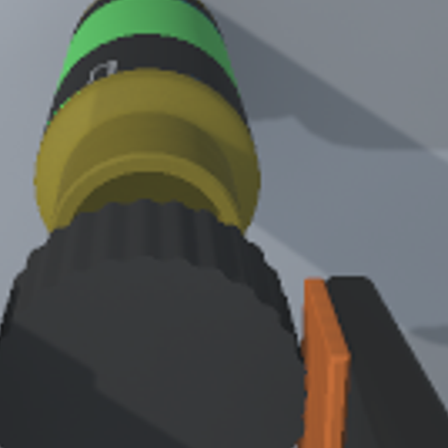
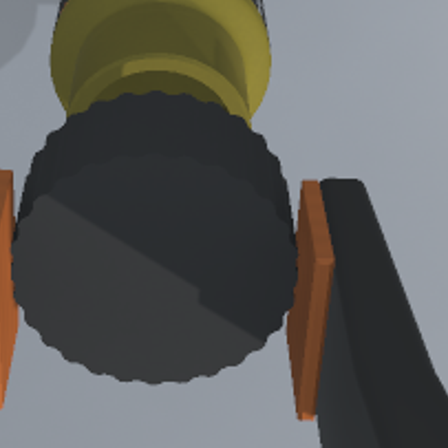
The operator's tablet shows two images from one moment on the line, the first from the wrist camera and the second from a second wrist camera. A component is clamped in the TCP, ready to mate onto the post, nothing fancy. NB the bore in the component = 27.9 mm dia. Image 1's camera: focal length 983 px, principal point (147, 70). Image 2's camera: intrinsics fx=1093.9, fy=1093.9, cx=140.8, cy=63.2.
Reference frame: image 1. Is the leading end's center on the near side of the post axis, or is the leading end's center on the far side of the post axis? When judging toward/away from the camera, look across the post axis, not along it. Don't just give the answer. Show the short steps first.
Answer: Image 1: leading end at (147, 331), post at (147, 247)
Image 2: leading end at (155, 206), post at (157, 137)
Let g be the gap along the axis, d the offset away from image 1's camera, and s the offset to the right in image 1
s ≈ 0.0 mm
In image 1 it looks 9.5 mm out along the axis: 0.44 g + 0.9 d = 9.5
In image 2 it looks 8.4 mm out along the axis: 0.53 g - 0.85 d = 8.4
Solving: g = 18.4 mm, d = 1.6 mm
Answer: far side

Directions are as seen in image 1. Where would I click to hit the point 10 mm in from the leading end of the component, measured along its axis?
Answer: (147, 382)

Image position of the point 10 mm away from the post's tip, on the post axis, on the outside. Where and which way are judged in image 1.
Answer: (147, 284)

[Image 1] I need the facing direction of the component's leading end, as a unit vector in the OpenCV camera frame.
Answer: [0.00, -0.28, 0.96]

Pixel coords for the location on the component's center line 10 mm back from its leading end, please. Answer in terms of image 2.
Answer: (154, 256)

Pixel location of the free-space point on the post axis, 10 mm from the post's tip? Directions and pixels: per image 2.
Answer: (156, 177)

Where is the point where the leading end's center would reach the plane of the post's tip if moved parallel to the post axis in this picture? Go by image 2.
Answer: (158, 128)

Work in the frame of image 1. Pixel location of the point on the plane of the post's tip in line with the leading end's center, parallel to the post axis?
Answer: (147, 257)
